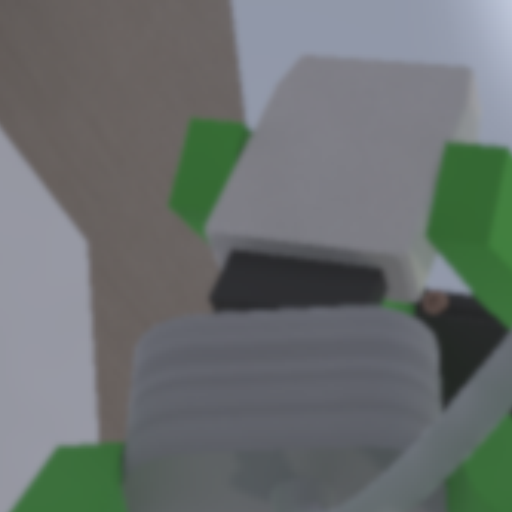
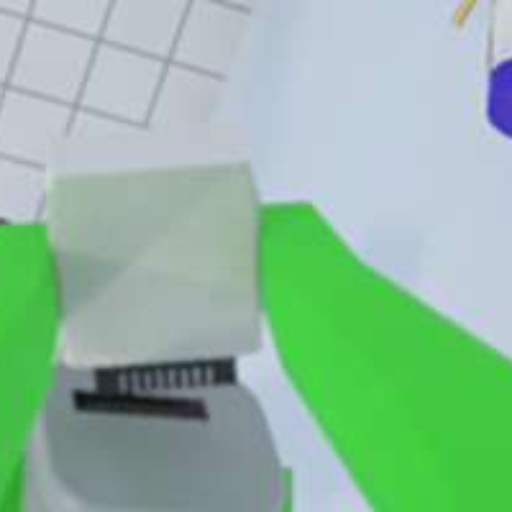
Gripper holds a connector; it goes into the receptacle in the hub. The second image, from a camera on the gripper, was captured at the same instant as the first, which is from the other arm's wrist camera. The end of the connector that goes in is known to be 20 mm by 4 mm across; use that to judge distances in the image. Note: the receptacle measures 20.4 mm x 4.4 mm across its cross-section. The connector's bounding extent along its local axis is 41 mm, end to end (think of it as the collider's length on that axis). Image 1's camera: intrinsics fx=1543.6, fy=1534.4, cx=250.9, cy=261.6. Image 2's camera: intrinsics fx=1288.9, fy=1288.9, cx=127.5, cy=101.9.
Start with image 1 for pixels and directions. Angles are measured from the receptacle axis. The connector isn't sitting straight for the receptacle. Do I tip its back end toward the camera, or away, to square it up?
Away

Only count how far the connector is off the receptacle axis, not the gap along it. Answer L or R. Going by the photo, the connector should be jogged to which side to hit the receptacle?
R

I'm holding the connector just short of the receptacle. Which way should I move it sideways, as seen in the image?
Right.

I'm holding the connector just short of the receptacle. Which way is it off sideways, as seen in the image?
Left.

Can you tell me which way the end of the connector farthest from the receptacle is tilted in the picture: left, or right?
Right

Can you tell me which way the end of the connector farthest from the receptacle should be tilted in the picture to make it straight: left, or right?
Left
